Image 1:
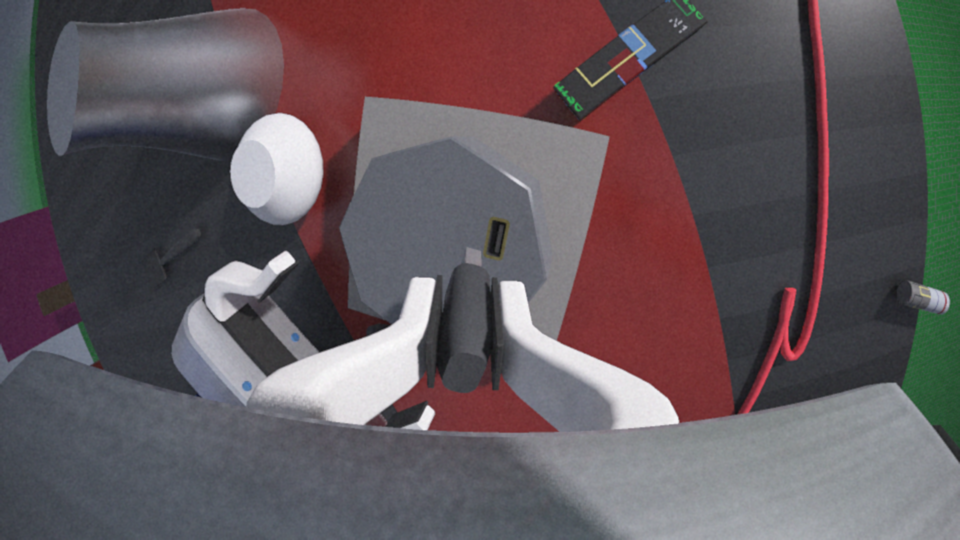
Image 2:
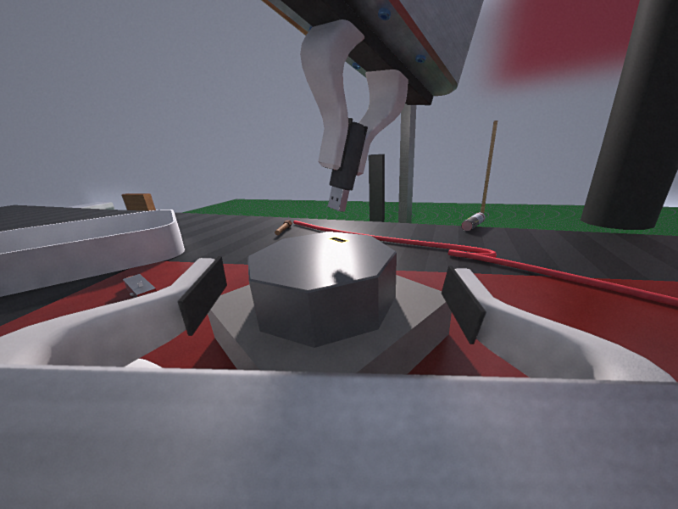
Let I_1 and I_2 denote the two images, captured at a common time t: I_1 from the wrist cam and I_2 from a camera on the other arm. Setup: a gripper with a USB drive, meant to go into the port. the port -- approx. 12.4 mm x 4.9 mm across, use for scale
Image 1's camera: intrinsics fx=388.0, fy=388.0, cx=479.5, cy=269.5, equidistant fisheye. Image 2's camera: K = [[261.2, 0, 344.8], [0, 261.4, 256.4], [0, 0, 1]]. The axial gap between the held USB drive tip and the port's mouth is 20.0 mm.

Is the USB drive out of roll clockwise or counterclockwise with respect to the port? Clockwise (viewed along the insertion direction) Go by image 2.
clockwise
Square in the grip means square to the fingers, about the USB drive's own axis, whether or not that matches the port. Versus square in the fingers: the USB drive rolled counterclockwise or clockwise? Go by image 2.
clockwise
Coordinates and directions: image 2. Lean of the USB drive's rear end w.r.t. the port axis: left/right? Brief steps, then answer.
Leading end at (336, 209)
30 mm back along its center line: (347, 154)
If it were straight, that would be at (332, 152)
The difference has a component of 15.7 px right
At about 1.89 px/mm, that's 15.7 / 1.89 = 8.3 mm
Its rear end leans asin(8.3 / 30) = 16° that way, so its leading end points left
So: right
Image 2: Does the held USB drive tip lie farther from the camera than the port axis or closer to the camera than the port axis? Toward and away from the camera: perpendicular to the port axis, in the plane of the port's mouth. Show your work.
Image 2: leading end at (336, 209), port at (338, 239)
Image 1: leading end at (467, 266), port at (496, 238)
Let g be the gap along the axis, d the offset away from image 2's camera, and s the offset to the right in image 2
s ≈ 0.0 mm
In image 2 it looks 17.2 mm out along the axis: 0.95 g + 0.32 d = 17.2
In image 1 it looks 11.5 mm out along the axis: 0.32 g - 0.93 d + 0.19 s = 11.5
Solving: g = 20.0 mm, d = -5.5 mm
So: closer
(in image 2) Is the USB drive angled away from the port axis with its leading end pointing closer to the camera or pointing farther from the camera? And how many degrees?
closer, 6 degrees
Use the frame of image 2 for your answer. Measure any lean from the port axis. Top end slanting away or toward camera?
away
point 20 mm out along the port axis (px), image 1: (481, 256)
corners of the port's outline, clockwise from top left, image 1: (492, 219), (506, 222), (499, 258), (485, 254)
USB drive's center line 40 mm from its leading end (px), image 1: (464, 357)
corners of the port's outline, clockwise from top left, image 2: (328, 238), (334, 236), (347, 240), (341, 243)
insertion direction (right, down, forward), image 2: [0.05, 0.92, 0.38]
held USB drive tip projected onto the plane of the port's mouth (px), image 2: (338, 242)
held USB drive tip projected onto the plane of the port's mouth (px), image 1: (483, 248)
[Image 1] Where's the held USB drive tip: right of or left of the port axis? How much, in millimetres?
left, 4.2 mm
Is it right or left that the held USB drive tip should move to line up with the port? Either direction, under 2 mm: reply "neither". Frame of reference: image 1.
right
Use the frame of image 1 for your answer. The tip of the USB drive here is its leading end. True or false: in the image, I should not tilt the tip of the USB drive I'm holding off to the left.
True
